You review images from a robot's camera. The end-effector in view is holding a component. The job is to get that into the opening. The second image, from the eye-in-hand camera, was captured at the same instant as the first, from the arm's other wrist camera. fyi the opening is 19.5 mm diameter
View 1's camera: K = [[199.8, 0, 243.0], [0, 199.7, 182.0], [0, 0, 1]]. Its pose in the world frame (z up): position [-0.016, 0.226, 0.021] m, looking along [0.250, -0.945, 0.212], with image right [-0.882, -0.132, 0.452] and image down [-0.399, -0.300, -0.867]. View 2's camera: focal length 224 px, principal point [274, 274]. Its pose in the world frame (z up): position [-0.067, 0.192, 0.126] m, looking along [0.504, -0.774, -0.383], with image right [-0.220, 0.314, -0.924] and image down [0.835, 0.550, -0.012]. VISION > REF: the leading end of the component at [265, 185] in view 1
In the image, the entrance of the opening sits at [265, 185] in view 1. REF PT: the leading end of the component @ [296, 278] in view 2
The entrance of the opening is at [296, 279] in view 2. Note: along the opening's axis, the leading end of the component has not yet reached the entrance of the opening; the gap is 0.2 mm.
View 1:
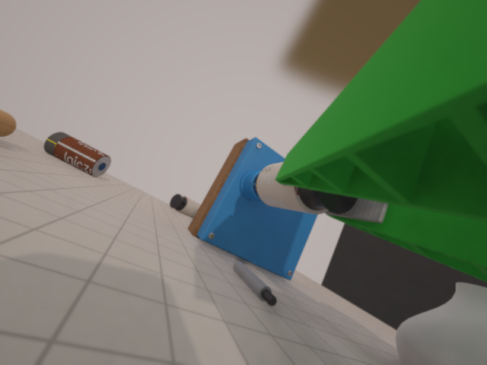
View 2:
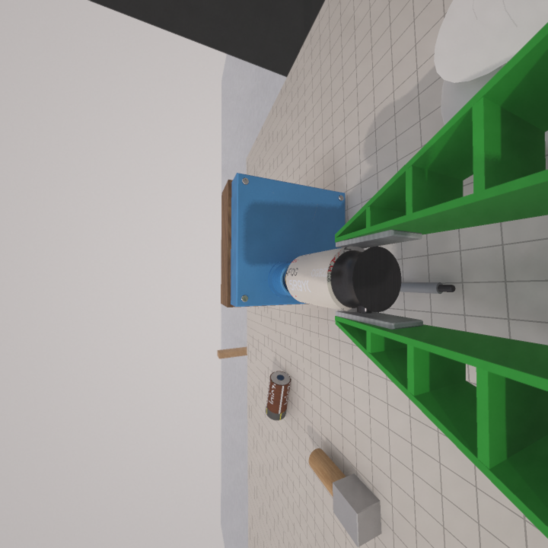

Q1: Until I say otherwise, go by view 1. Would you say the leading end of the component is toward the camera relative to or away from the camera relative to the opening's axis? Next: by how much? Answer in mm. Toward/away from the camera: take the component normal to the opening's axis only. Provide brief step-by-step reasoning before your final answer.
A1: View 1: tip at [265, 185], opening at [265, 185]
View 2: tip at [296, 278], opening at [296, 279]
Let g be the gap along the axis, d the offset away from view 1's camera, and s the offset downward in view 1
s ≈ 0.1 mm
In view 1 it looks 0.3 mm out along the axis: 0.49 g + 0.87 d = 0.3
In view 2 it looks 0.1 mm out along the axis: 0.47 g - 0.44 d + 0.76 s = 0.1
Solving: g = 0.2 mm, d = 0.2 mm
Answer: Away, 0.2 mm
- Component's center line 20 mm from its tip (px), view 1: [281, 185]
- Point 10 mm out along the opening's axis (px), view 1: [272, 185]
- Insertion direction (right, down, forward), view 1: [-0.39, 0.02, 0.92]
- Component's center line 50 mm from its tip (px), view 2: [351, 279]
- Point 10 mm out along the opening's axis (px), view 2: [304, 279]
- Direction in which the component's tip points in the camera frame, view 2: [-0.39, 0.02, 0.92]
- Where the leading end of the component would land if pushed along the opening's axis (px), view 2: [296, 278]
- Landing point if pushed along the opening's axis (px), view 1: [265, 185]
